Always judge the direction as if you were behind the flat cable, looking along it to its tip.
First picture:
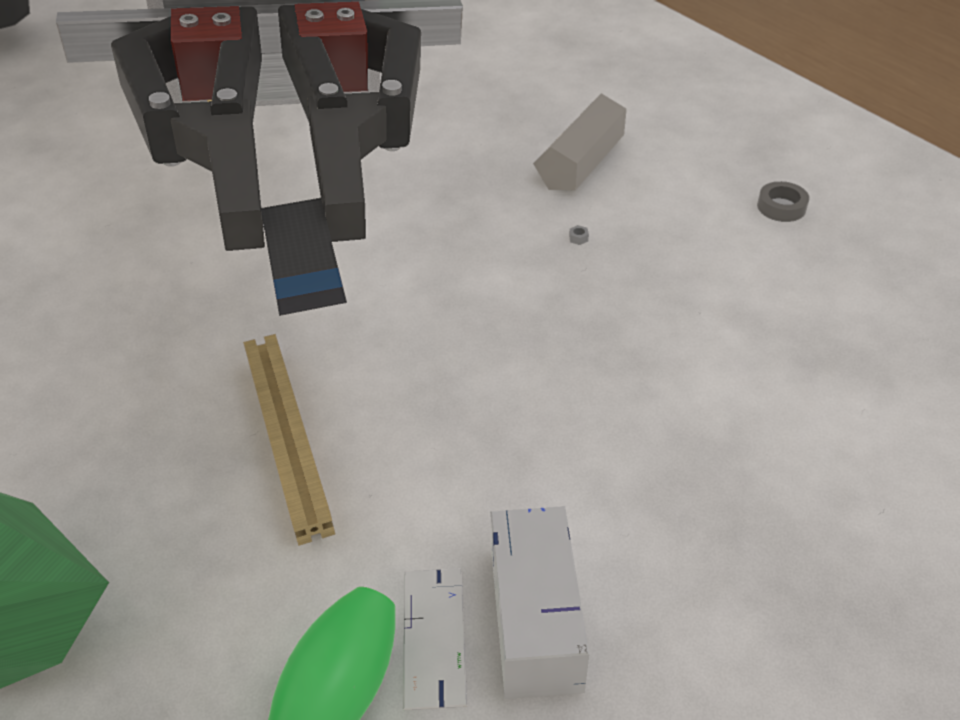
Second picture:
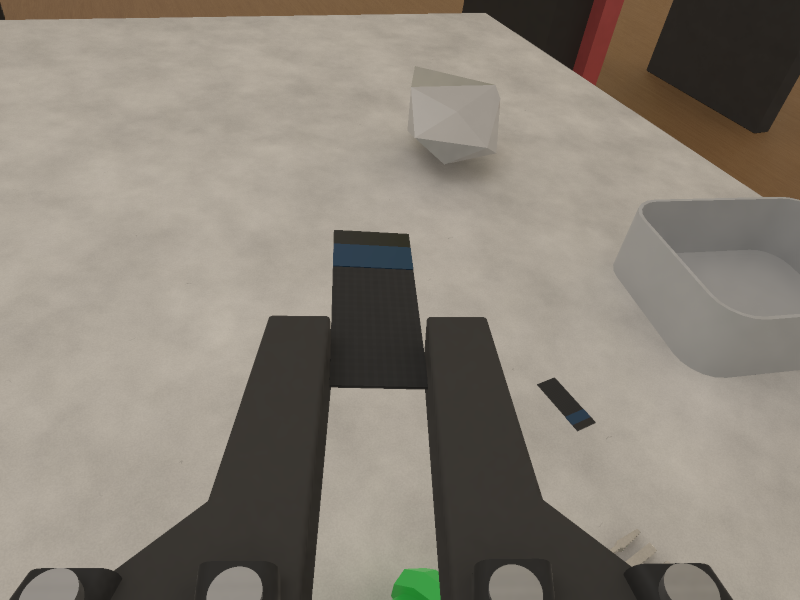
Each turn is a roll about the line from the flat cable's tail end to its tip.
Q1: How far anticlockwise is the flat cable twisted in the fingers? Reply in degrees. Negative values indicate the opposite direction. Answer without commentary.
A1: -5
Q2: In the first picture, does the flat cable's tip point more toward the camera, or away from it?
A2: Toward
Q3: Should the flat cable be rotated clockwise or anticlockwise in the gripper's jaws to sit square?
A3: Anticlockwise
